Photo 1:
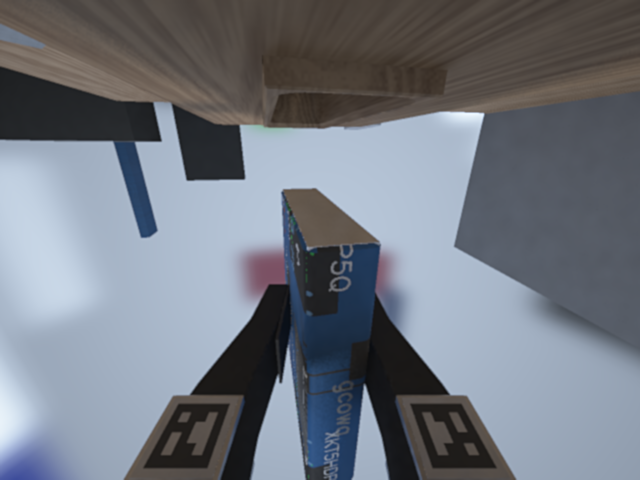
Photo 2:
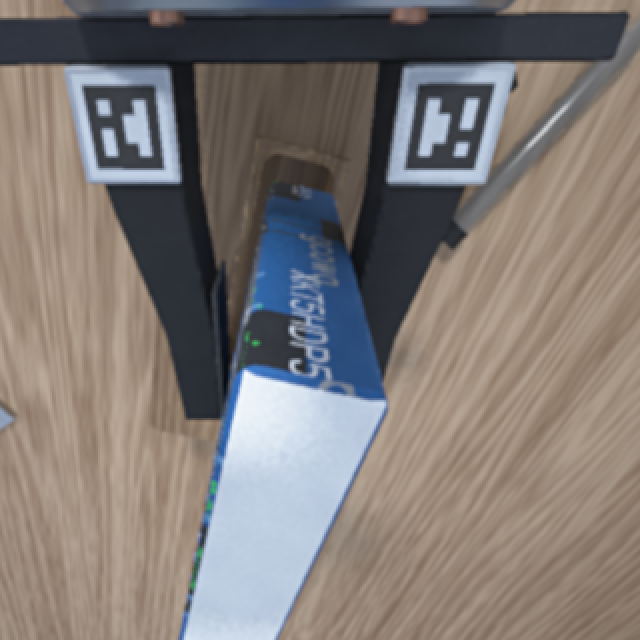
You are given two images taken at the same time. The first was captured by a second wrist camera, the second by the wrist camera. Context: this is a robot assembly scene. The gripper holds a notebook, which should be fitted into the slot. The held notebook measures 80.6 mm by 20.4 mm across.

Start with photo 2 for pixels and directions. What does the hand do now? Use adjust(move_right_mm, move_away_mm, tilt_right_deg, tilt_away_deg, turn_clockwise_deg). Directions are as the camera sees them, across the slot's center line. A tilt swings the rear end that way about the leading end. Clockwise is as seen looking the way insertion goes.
adjust(-0.7, 0.9, 0, 0, 0)

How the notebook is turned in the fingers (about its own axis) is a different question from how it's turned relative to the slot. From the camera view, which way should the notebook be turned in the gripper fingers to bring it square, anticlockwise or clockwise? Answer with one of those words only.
anticlockwise
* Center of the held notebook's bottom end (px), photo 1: [313, 206]
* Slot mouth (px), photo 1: [311, 119]
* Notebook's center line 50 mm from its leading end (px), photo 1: [313, 310]
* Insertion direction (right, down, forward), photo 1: [0.00, -0.93, -0.37]
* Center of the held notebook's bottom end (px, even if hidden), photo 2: [273, 311]
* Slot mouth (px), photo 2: [273, 281]
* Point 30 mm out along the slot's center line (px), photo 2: [271, 313]
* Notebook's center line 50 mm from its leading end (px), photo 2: [267, 392]
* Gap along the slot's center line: 30 mm
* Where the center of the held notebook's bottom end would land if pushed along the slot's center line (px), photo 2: [275, 279]
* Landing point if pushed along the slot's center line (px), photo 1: [313, 119]
